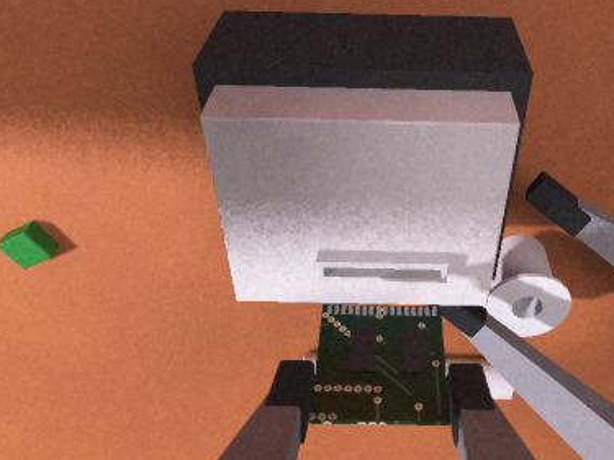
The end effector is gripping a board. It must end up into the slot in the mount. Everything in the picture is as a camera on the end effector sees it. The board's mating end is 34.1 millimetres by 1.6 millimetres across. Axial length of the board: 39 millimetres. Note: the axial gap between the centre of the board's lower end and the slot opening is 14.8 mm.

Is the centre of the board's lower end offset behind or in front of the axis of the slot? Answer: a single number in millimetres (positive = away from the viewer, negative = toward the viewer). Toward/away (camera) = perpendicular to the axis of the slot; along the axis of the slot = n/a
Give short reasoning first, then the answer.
Leading end at (381, 307), slot at (382, 273)
Gap along the axis ≈ 14.8 mm
Pushed straight in, it lands at (382, 272)
Its miss has a component of 0.7 px toward the viewer
Scale that way ≈ 2.38 px/mm
Offset = 0.7 / 2.38 = 0.3 mm
Final answer: -0.3
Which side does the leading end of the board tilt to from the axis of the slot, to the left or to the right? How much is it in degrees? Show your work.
Leading end at (381, 307)
30 mm back along its center line: (380, 391)
If it were straight, that would be at (380, 392)
The difference has a component of 0.5 px to the right
At about 3.94 px/mm, that's 0.5 / 3.94 = 0.1 mm
Its tail end leans asin(0.1 / 30) = 0° that way
Final answer: 0°
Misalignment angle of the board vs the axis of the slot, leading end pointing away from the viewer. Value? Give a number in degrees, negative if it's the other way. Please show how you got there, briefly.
If it were straight, the board would be seen about 46° from end-on
It's seen about 46° from end-on
Its tail end leans 46 - 46 = 0°
Final answer: 0
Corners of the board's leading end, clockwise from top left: (322, 304), (440, 306), (440, 309), (323, 307)
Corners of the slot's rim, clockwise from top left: (323, 267), (441, 269), (441, 279), (323, 276)
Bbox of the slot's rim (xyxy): [323, 267, 441, 279]
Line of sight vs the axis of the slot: 43°
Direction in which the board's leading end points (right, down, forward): [0.00, -0.66, 0.75]
